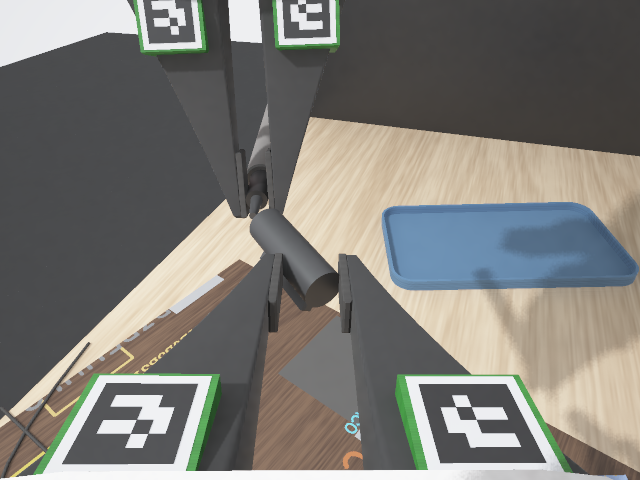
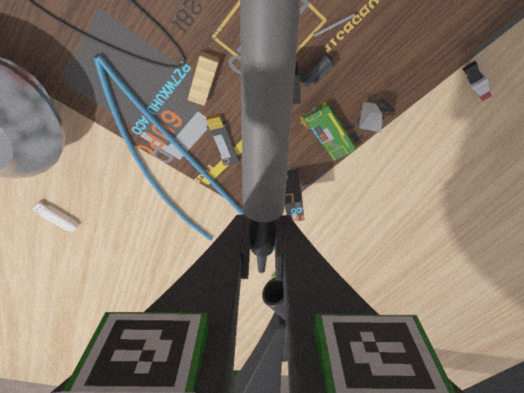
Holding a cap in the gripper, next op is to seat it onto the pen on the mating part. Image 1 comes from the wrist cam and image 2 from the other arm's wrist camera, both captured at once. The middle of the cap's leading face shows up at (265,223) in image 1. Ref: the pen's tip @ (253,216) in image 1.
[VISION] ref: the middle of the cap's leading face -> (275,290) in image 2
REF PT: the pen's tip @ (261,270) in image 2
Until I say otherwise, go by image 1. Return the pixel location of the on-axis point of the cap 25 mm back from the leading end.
(314,279)
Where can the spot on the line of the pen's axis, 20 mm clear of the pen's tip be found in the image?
(243,255)
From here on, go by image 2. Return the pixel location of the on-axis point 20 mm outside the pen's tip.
(260,309)
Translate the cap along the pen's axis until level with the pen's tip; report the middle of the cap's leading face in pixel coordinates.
(276,275)
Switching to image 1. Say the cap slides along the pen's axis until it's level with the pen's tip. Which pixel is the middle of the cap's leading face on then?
(268,210)
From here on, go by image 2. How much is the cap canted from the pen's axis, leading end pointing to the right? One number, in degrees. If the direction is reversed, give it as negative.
-31
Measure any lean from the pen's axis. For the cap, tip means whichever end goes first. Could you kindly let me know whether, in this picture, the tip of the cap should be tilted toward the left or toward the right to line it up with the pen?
The tip should be tilted toward the right.
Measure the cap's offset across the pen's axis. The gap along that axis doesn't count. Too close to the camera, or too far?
Too close.
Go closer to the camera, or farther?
Farther.
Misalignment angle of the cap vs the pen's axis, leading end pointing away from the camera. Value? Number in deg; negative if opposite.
-10
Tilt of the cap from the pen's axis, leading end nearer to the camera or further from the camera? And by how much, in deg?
nearer, 10°
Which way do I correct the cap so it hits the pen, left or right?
left
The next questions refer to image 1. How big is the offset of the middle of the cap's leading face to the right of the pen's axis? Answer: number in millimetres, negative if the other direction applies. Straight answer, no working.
3.9
